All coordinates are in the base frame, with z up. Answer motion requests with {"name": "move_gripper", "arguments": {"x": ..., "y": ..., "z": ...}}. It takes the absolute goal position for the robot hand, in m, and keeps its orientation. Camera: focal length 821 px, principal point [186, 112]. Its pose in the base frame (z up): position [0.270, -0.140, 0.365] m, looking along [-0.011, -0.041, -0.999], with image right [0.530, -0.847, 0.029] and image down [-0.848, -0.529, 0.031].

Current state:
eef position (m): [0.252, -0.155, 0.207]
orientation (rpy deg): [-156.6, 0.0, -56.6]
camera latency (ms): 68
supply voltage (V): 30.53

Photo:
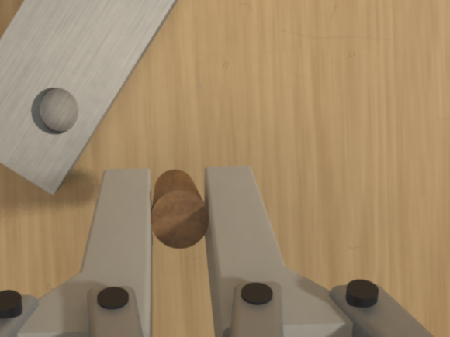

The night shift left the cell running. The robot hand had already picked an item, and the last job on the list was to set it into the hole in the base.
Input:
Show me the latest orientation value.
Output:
[-156.6, 0.0, -56.6]
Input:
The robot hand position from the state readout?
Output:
[0.252, -0.155, 0.207]
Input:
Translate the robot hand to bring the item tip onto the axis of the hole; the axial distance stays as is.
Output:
{"name": "move_gripper", "arguments": {"x": 0.252, "y": -0.117, "z": 0.207}}
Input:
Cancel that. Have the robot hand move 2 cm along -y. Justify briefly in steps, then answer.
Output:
Now at [0.252, -0.155, 0.207]
Move by [0.000, -0.020, 0.000]
x: 0.252 + 0.000 = 0.252
y: -0.155 - 0.020 = -0.175
z: 0.207 + 0.000 = 0.207
Final answer: {"name": "move_gripper", "arguments": {"x": 0.252, "y": -0.175, "z": 0.207}}
